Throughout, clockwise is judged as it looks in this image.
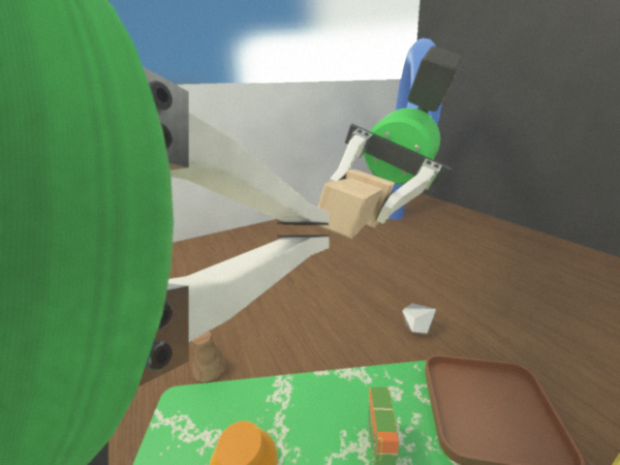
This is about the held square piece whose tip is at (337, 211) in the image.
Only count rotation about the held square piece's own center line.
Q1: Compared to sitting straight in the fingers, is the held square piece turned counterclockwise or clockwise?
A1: counterclockwise
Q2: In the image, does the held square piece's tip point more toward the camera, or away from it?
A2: toward
